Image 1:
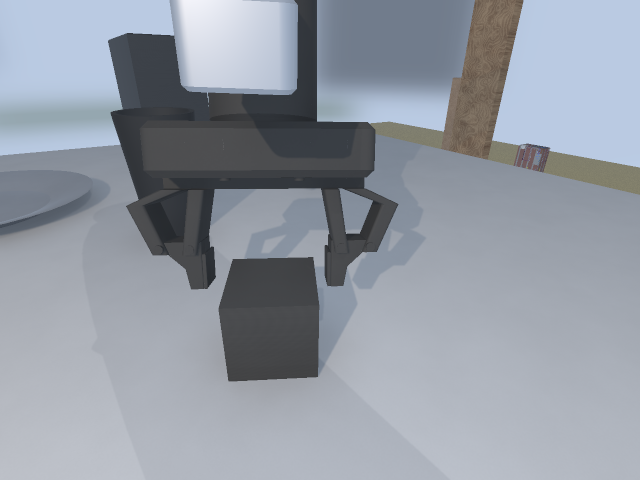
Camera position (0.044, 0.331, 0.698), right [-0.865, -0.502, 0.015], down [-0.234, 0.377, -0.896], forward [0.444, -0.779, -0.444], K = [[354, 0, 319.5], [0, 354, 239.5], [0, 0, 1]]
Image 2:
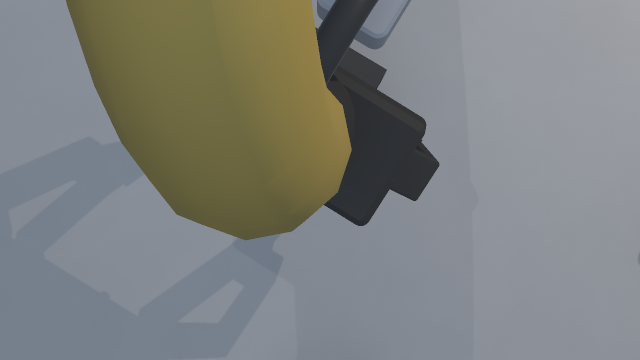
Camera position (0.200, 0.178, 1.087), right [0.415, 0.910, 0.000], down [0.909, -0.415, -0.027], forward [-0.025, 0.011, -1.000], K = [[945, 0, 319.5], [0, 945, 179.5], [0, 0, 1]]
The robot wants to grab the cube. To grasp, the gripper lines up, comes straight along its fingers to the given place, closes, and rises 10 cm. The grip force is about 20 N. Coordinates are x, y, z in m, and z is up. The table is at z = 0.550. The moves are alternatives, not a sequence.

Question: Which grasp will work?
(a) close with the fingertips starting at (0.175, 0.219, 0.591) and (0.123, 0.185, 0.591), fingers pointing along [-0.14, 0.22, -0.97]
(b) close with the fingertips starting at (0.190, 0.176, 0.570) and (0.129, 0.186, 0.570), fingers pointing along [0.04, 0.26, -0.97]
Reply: (a)
